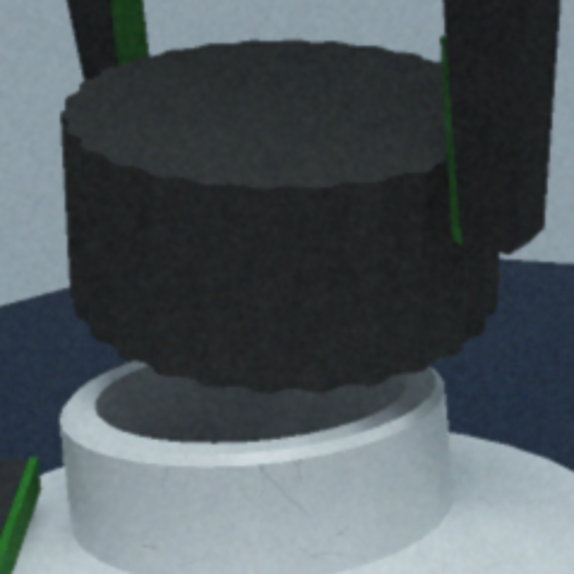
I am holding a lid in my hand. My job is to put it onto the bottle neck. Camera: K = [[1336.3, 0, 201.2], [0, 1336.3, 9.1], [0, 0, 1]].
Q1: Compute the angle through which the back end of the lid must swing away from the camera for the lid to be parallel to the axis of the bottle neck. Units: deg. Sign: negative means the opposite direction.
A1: +14
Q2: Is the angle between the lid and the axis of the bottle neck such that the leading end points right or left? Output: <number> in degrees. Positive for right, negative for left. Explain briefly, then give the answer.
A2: Leading end at (282, 278)
20 mm back along its center line: (281, 123)
If it were straight, that would be at (267, 115)
The difference has a component of 12.1 px right
At about 8.4 px/mm, that's 12.1 / 8.4 = 1.4 mm
Its back end leans asin(1.4 / 20) = 4° that way, so its leading end points left
Answer: -4
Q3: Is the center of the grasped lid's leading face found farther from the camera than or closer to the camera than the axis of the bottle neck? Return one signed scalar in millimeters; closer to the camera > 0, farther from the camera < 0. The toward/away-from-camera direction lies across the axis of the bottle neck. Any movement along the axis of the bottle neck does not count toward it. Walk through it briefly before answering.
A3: Leading end at (282, 278), bottle neck at (250, 388)
Gap along the axis ≈ 11.8 mm
Pushed straight on, it lands at (291, 374)
Its miss has a component of 9.8 px farther from the camera
Scale that way ≈ 2.5 px/mm
Offset = 9.8 / 2.5 = 3.9 mm
Answer: -3.9
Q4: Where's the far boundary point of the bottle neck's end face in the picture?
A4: (248, 339)
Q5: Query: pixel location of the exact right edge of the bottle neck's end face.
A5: (433, 372)
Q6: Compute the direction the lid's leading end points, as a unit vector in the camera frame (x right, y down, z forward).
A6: [0.02, 0.96, 0.26]
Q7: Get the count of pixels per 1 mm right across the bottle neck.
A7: 8.4
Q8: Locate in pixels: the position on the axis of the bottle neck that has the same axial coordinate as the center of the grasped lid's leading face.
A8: (241, 289)
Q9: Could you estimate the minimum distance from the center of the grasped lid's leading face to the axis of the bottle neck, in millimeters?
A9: 6.3 mm
